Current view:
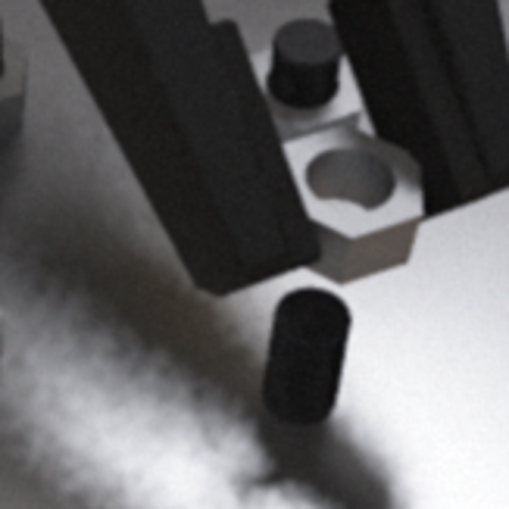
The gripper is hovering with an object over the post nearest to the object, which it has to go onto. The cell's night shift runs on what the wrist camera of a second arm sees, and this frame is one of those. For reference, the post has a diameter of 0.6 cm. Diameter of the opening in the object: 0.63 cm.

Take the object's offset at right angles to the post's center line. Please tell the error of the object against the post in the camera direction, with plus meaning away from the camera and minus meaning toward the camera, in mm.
-1.0 mm
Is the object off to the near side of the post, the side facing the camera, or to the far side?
near
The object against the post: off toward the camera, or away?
toward the camera
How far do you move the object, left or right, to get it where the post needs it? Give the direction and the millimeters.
0.7 mm left
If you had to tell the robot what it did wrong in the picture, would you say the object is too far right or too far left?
I'd say it's too far right.
